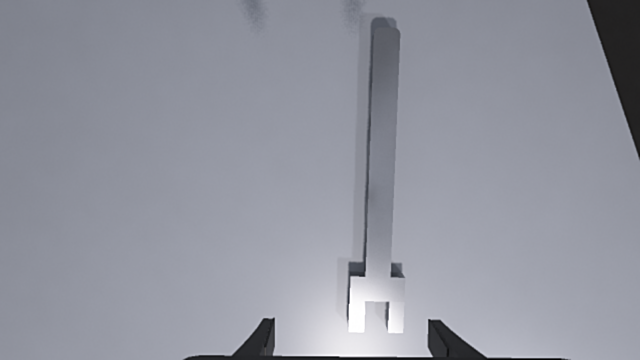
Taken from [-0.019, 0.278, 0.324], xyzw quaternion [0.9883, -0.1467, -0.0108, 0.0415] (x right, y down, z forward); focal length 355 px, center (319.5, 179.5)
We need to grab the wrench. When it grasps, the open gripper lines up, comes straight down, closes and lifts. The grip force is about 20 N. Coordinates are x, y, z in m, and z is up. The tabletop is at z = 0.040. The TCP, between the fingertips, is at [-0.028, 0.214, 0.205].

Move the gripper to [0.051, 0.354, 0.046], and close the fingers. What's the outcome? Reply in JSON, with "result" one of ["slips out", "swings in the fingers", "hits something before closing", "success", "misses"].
{"result": "slips out"}

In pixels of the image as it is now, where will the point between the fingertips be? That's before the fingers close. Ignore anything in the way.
[382, 25]

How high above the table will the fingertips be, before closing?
0.006 m
